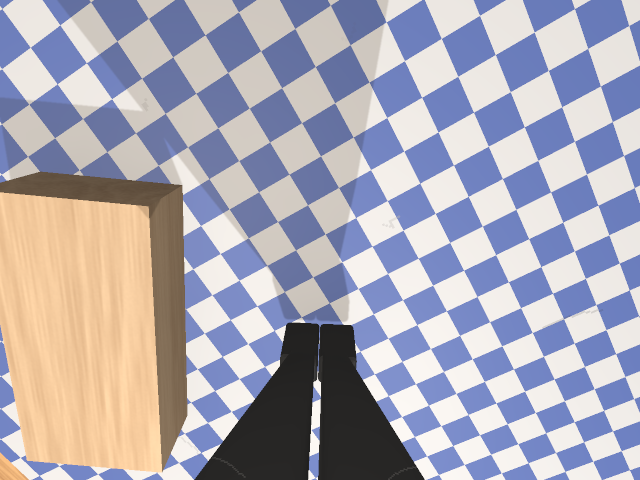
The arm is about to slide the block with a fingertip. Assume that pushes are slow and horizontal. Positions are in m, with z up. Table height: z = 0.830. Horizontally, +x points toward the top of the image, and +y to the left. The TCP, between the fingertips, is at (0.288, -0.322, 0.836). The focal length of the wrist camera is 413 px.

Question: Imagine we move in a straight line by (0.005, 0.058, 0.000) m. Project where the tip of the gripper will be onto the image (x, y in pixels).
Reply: (117, 318)

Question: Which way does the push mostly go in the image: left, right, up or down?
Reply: left

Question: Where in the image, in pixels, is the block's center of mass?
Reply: (102, 326)

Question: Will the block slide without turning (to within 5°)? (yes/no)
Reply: yes
